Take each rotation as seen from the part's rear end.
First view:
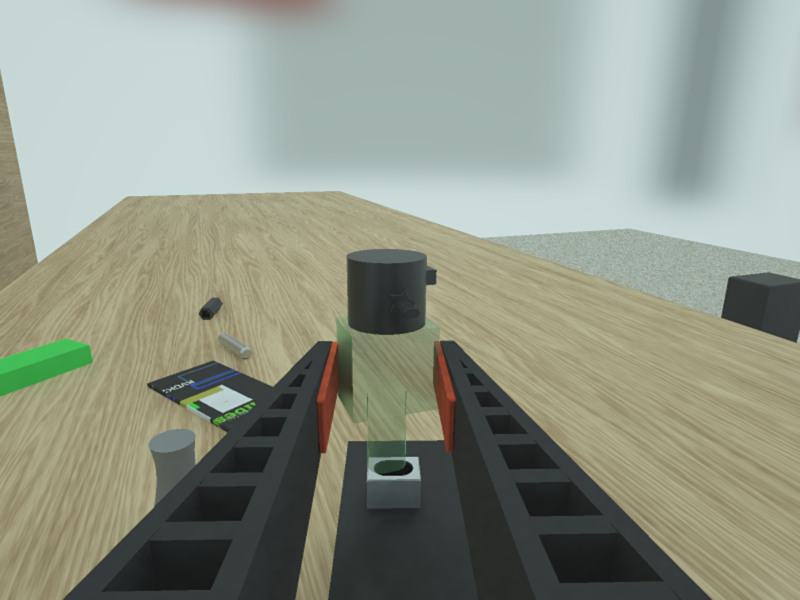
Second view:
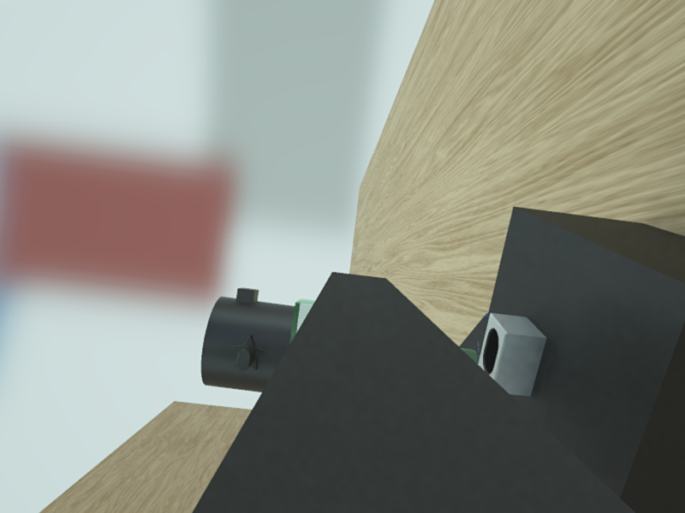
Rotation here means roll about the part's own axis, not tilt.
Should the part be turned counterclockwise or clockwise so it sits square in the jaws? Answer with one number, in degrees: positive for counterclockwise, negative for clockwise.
-18.7
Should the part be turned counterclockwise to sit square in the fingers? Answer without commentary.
No
